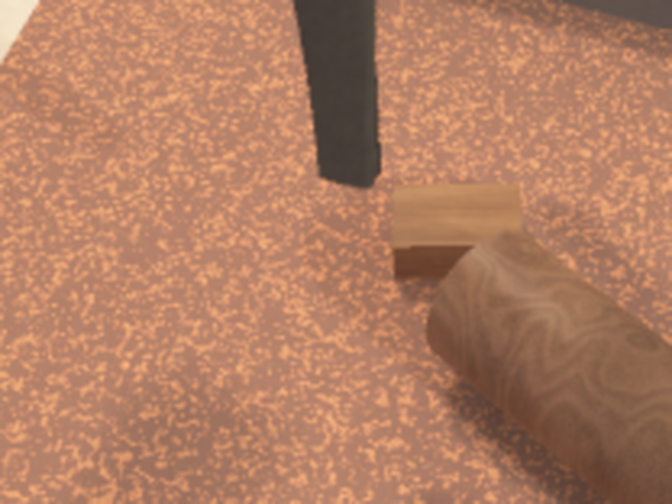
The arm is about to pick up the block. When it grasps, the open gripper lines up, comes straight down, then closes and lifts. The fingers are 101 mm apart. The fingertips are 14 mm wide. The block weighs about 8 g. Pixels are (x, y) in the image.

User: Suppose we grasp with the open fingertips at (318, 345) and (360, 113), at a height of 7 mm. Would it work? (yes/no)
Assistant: no
